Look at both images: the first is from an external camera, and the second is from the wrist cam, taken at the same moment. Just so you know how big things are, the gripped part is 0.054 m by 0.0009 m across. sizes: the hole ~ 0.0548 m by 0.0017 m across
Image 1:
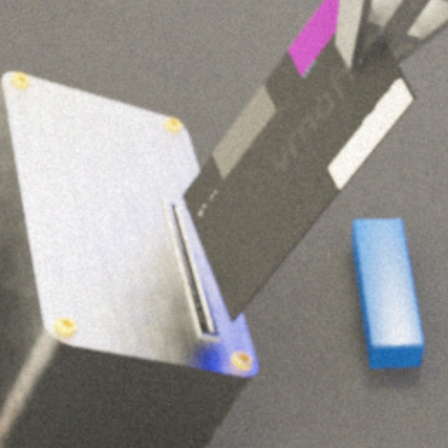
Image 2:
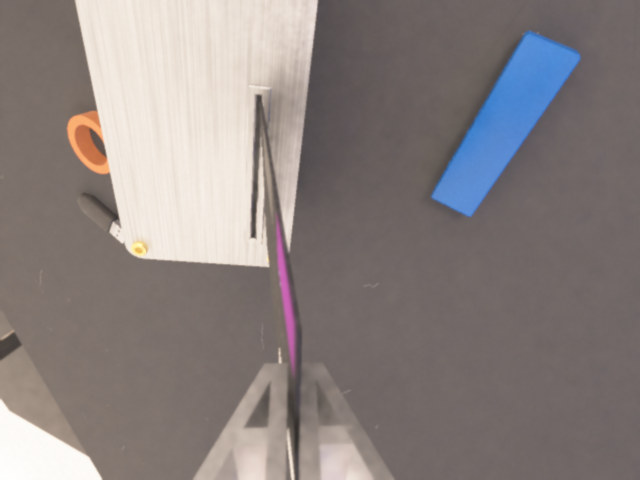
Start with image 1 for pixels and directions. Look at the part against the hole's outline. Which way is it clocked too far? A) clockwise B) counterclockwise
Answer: B

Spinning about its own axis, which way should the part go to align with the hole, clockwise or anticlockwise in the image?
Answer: It should go clockwise.

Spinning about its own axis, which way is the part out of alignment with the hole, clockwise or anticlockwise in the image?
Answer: It's out anticlockwise.

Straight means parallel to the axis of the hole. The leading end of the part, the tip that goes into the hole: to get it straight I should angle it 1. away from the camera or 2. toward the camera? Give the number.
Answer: 1

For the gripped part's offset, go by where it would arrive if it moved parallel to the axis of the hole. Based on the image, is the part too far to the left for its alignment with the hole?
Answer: No

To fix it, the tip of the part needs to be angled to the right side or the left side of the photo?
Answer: It needs to be angled to the right side.

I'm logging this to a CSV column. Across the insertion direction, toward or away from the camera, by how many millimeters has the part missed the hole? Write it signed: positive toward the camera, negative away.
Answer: -2

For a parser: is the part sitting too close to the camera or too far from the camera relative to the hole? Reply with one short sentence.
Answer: It is too far from the camera.
